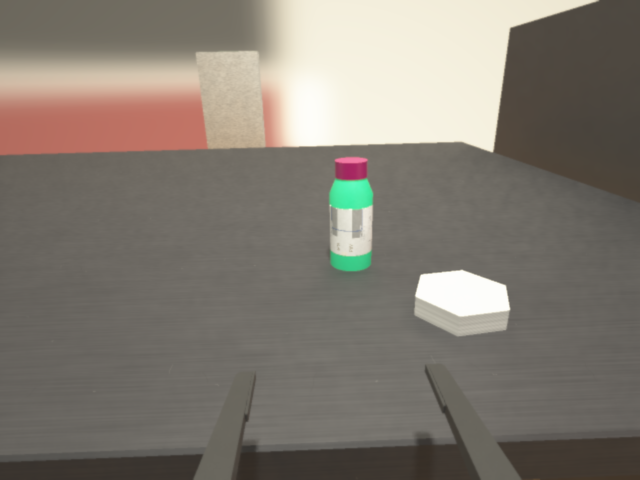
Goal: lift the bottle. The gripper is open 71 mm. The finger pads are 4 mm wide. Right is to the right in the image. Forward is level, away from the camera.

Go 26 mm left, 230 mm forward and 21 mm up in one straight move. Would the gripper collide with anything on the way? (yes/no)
yes
